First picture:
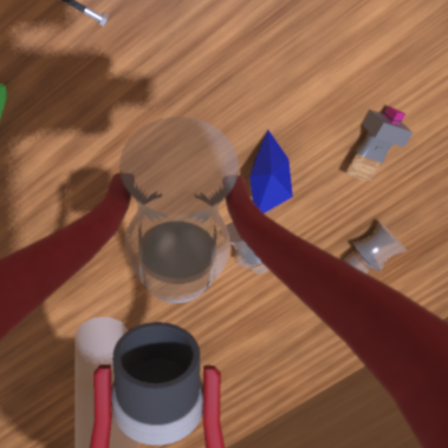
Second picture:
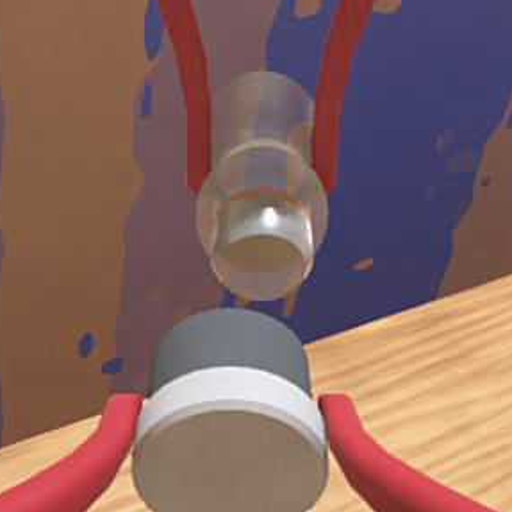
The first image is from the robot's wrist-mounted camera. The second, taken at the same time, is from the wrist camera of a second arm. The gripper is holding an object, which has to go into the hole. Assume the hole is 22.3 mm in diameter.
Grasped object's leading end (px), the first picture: (176, 277)
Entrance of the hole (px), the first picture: (156, 353)
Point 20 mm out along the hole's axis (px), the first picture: (155, 305)
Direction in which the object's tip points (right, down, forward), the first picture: [-0.02, 0.75, 0.66]
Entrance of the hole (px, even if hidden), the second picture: (230, 371)
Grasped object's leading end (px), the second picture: (261, 268)
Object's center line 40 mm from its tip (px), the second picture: (261, 148)
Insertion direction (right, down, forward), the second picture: [0.00, 0.66, -0.76]
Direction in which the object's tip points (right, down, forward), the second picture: [-0.02, 0.77, -0.64]
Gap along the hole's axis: 31 mm
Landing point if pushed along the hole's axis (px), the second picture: (266, 369)
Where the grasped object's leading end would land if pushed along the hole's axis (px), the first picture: (176, 354)
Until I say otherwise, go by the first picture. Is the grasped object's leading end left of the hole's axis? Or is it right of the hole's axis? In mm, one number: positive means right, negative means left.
+6
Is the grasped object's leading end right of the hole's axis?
Yes
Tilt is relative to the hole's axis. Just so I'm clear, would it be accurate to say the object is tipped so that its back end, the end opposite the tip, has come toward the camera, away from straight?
Yes
